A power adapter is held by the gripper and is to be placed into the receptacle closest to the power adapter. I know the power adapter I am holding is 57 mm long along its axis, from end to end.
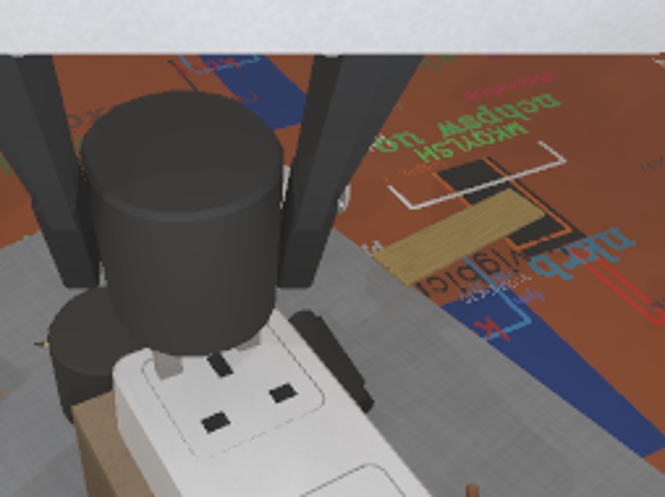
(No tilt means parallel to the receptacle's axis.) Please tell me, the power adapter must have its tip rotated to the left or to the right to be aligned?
To the left.

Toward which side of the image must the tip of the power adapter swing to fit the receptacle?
Left

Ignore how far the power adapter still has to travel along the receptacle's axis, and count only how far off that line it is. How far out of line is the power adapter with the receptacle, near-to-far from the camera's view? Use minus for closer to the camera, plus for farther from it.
+2.7 mm

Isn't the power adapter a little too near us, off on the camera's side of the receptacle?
No

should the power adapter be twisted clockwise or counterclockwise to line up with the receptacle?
counterclockwise

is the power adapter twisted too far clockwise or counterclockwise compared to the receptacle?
clockwise

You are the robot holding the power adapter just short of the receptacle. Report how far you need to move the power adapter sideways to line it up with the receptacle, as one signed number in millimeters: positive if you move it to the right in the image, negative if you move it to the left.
+11.9 mm
